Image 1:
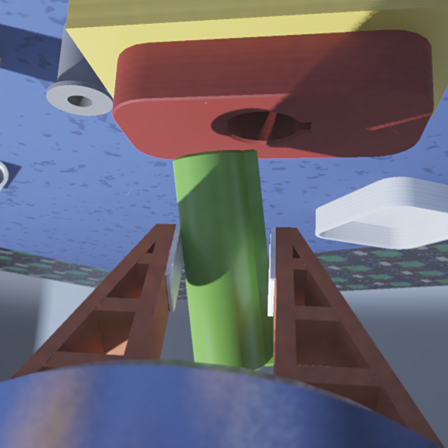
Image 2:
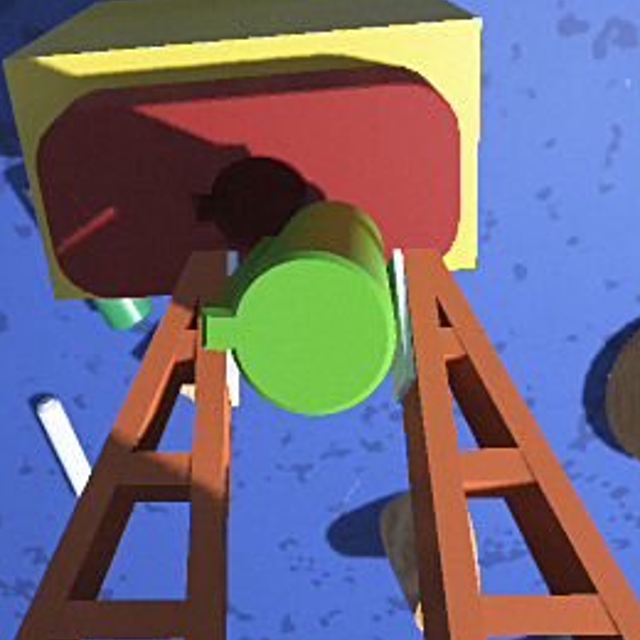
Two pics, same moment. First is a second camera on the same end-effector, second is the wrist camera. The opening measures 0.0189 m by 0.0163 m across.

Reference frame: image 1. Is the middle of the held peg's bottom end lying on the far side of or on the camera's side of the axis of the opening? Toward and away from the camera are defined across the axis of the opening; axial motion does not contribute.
Camera's side
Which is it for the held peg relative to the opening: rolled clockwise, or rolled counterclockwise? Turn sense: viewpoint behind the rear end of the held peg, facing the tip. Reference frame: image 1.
Clockwise
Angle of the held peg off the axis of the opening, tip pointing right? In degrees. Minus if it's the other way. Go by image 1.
-9
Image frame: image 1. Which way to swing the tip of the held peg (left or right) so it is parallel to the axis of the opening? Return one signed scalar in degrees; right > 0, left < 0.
9
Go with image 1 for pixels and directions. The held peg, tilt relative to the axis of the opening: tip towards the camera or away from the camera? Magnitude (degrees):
16 degrees towards
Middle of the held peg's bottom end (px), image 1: [208, 154]
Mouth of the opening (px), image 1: [262, 129]
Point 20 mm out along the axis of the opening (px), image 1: [259, 215]
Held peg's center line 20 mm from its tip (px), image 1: [218, 247]
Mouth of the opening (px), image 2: [258, 205]
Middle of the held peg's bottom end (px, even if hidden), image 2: [331, 250]
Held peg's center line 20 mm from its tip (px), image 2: [324, 276]
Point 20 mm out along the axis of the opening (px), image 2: [257, 261]
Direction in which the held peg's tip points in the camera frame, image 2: [0.13, -0.09, 0.99]
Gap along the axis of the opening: 8.0 mm
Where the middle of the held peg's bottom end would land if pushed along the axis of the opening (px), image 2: [327, 228]
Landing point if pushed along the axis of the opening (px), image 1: [210, 120]
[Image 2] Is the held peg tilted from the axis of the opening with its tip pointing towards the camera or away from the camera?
Away
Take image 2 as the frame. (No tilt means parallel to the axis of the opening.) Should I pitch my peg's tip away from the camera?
No.
